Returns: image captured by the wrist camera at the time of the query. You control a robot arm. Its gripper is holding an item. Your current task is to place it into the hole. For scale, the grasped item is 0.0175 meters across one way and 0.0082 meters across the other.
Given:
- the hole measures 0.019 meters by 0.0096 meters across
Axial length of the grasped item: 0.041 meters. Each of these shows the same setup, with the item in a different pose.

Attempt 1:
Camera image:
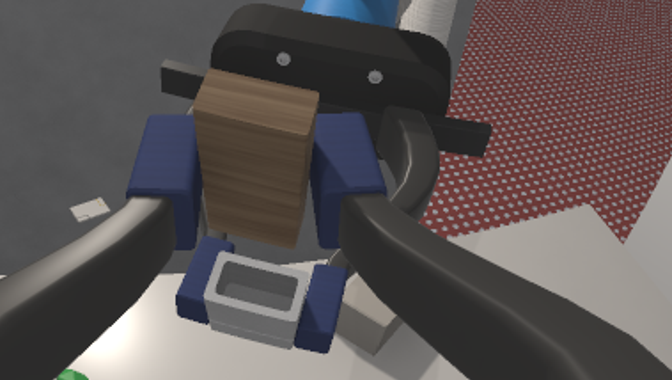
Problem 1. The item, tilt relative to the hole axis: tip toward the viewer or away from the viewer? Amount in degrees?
0°
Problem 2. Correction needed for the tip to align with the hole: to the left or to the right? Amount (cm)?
left, 0.01 cm
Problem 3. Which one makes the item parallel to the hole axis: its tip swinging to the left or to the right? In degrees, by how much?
0°
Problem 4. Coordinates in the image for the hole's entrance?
[256, 286]
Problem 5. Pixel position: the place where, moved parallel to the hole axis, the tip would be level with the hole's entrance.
[257, 284]

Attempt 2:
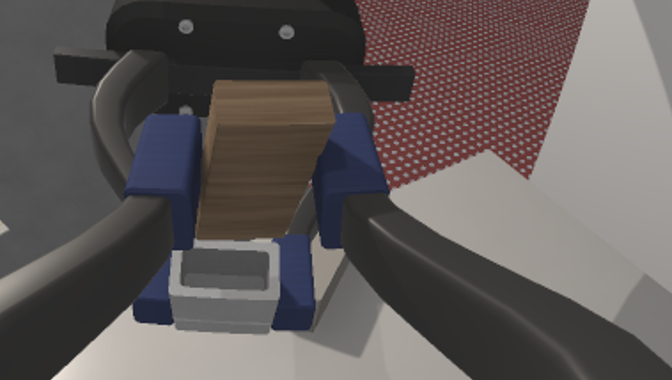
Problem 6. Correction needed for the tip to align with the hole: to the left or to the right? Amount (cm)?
left, 0.22 cm
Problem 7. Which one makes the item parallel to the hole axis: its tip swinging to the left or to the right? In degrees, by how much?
right, 5°
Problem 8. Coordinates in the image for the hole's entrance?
[225, 269]
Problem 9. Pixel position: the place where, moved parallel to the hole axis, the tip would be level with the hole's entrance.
[236, 252]

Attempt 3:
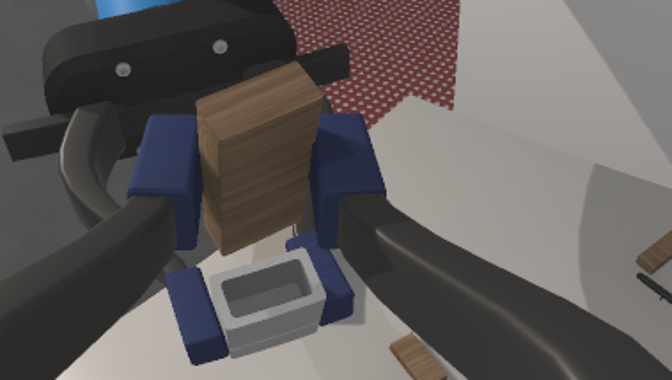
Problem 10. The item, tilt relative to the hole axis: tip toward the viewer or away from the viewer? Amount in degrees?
toward, 1°
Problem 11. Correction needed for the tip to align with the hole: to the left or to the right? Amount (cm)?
right, 0.29 cm
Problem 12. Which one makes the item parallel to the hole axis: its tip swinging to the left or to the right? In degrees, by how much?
right, 2°
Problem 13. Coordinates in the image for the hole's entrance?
[266, 288]
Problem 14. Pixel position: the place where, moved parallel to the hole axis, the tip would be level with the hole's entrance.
[254, 265]

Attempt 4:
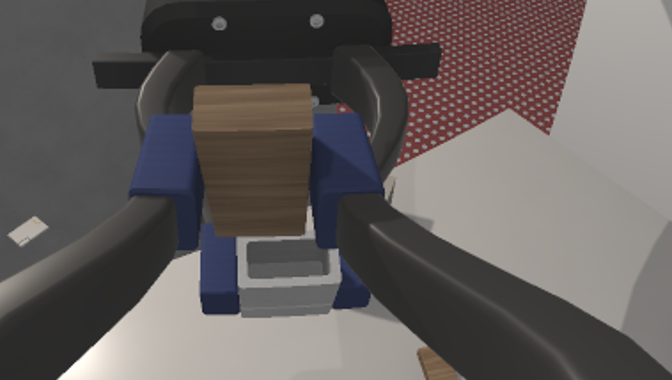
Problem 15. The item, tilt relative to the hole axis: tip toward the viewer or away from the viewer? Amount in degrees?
0°
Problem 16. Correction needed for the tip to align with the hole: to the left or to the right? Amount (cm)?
right, 0.64 cm
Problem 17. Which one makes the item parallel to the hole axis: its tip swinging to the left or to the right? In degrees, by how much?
left, 2°
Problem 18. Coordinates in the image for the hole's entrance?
[288, 258]
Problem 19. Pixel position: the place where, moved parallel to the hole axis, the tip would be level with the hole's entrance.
[260, 258]
